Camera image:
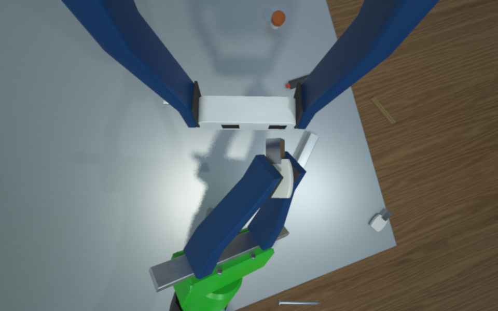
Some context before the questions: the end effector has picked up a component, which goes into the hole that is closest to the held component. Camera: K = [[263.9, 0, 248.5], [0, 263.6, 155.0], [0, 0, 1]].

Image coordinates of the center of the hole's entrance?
[277, 127]
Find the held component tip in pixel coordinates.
[275, 139]
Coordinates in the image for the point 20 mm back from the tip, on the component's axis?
[275, 169]
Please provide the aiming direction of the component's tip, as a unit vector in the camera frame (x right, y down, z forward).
[-0.01, -1.00, 0.07]
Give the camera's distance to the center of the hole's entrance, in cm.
16.8 cm
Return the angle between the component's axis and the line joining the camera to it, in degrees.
83
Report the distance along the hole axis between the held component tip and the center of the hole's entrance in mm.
6.5 mm
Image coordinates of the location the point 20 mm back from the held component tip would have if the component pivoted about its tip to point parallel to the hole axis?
[275, 169]
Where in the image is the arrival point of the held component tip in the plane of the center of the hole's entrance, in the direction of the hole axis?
[275, 129]
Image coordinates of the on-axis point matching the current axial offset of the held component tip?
[277, 137]
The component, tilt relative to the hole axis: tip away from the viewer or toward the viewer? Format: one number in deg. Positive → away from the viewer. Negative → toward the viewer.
-3
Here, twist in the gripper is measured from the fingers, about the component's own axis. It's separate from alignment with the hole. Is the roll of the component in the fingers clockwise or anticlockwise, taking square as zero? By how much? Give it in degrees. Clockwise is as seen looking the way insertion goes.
Unclear from this view: probably between 45 degrees clockwise and 14 degrees clockwise. A closer look or another angle would help.
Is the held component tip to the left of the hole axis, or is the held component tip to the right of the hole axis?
left
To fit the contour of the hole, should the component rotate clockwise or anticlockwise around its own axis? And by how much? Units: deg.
Can't tell exactly from this view: somewhere between 38 degrees clockwise and 7 degrees clockwise. I'd look again from closer, or from another side.
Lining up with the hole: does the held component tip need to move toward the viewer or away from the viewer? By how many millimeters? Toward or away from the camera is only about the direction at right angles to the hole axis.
Unclear from this view: somewhere between 8.0 mm toward and 5.0 mm away. A closer look or another angle would help.
